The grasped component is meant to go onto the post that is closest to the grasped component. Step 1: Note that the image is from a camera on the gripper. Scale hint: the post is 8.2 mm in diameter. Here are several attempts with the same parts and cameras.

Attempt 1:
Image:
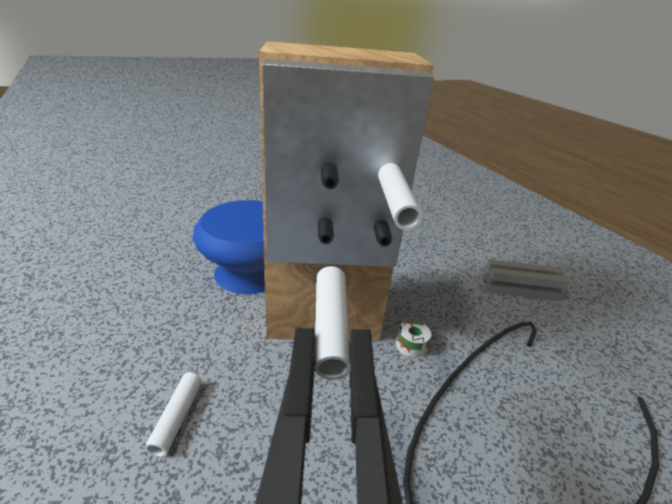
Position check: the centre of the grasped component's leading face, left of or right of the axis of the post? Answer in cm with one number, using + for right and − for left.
0.10

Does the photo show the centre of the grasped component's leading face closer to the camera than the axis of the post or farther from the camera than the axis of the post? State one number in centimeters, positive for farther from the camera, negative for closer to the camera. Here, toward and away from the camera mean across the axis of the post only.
-0.76

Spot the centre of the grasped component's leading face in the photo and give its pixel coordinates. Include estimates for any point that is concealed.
(331, 277)

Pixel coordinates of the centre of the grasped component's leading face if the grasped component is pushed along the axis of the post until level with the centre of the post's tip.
(327, 225)

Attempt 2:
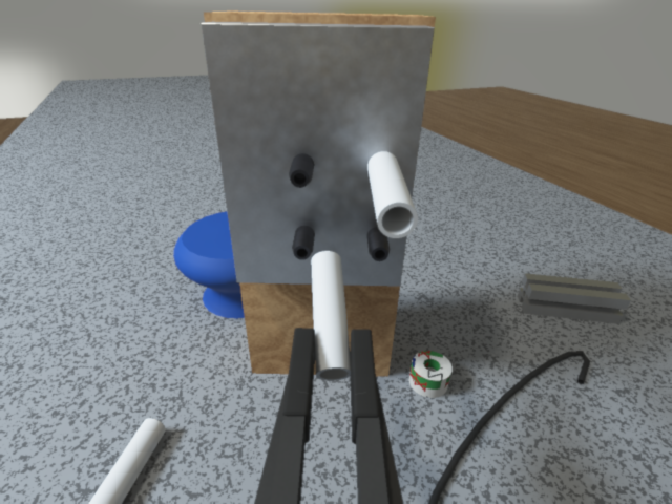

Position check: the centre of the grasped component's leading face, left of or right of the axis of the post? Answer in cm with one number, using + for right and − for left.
0.92

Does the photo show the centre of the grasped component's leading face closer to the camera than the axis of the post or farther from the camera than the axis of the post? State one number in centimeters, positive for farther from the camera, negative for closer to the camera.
0.04

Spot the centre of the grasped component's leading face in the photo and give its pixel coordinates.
(326, 259)

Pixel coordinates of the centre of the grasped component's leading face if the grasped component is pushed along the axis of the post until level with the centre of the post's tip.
(326, 256)

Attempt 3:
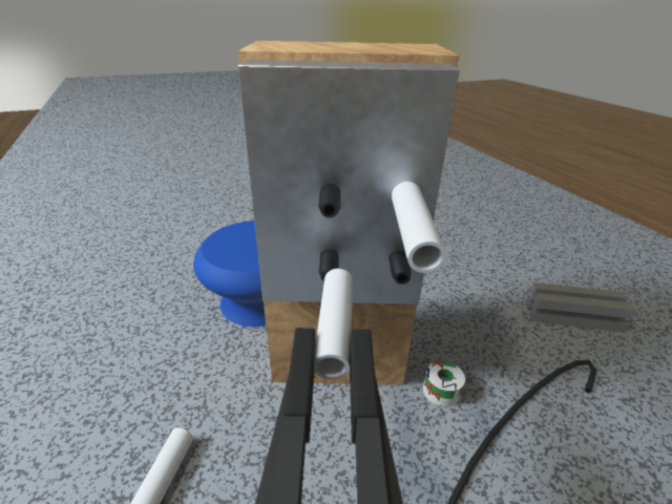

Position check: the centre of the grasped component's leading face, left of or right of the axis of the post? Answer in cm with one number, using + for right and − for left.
0.41

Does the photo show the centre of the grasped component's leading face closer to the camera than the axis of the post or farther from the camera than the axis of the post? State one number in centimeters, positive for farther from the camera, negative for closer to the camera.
0.03

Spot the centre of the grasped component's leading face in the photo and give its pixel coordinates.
(338, 280)

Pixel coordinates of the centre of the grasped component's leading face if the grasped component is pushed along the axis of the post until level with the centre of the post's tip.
(338, 277)

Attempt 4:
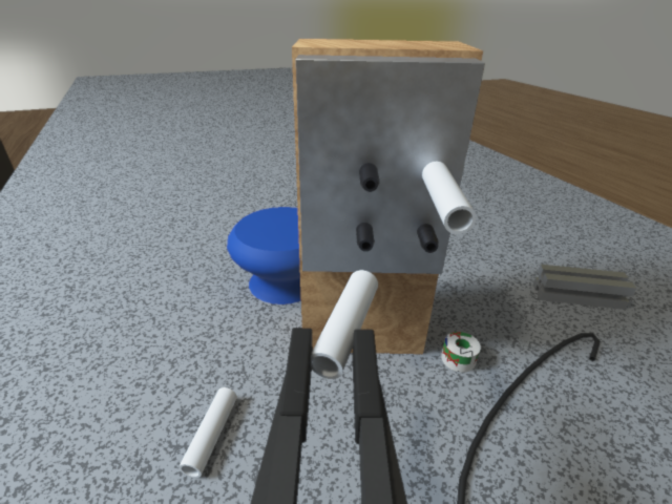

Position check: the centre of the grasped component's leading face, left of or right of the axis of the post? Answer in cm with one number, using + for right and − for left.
-0.21

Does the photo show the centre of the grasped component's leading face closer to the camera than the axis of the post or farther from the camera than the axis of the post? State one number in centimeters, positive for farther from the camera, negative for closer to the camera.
-0.15

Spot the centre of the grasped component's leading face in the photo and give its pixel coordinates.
(364, 281)

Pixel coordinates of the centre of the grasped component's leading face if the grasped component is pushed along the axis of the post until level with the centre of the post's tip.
(361, 243)

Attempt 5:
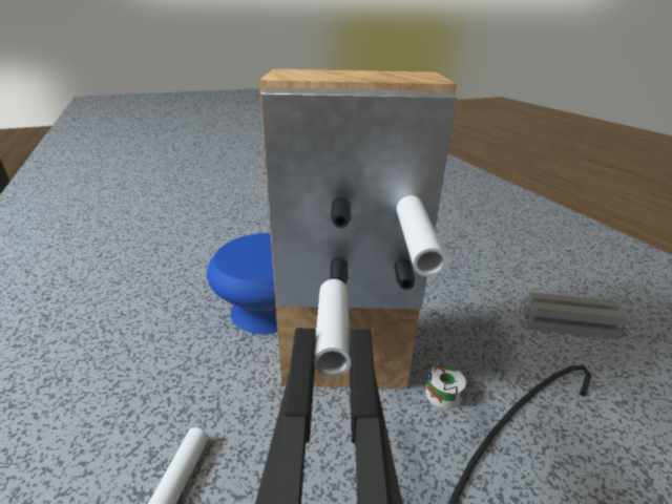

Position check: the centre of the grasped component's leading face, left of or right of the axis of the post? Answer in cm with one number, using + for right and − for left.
-0.21

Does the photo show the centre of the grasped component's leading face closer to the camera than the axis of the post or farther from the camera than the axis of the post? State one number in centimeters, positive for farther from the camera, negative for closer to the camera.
-0.41

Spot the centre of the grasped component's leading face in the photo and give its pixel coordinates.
(333, 291)

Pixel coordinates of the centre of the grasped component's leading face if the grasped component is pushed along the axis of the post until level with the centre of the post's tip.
(334, 274)

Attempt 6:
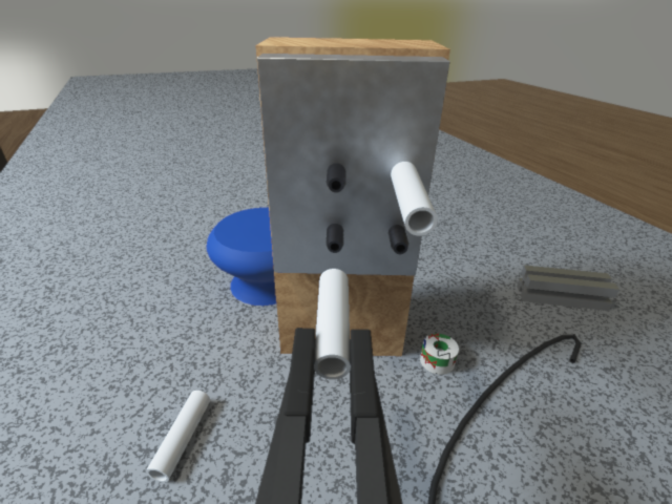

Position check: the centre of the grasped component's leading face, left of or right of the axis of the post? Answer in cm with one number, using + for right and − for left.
0.00

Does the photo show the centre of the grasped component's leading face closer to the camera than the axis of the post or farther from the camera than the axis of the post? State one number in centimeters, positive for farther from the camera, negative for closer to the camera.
0.00

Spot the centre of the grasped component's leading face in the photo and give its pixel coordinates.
(334, 280)

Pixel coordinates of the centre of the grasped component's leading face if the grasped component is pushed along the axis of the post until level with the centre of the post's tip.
(334, 247)

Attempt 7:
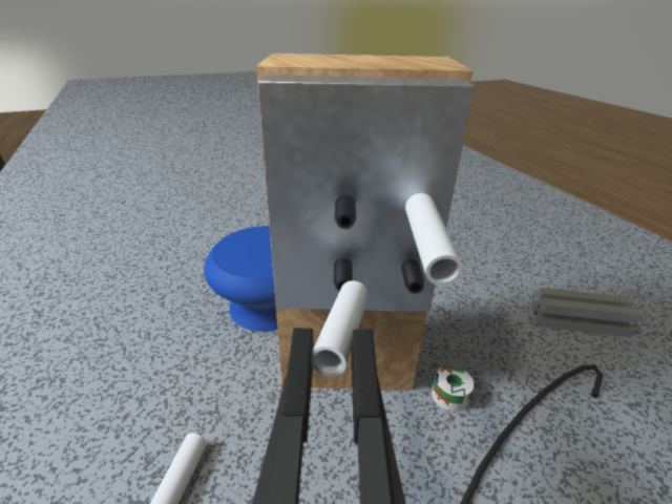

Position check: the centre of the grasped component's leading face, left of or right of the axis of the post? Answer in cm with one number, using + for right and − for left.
0.45

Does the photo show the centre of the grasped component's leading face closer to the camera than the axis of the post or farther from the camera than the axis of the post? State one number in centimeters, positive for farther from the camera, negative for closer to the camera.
0.12

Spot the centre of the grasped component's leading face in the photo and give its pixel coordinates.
(354, 293)

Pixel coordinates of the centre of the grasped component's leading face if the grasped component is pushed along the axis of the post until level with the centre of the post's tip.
(354, 288)

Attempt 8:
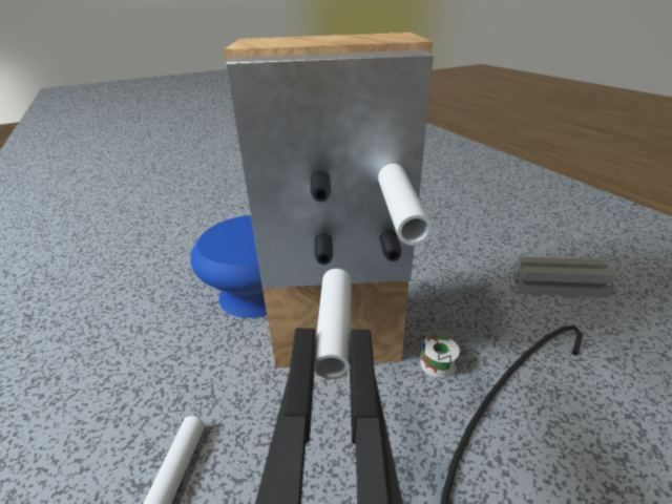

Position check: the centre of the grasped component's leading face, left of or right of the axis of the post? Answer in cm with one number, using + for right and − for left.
0.47

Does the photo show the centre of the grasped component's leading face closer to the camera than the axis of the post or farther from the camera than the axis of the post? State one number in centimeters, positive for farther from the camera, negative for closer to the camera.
0.12

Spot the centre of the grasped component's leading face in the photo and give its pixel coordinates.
(337, 279)

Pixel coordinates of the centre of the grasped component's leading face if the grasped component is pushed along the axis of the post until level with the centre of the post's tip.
(335, 260)
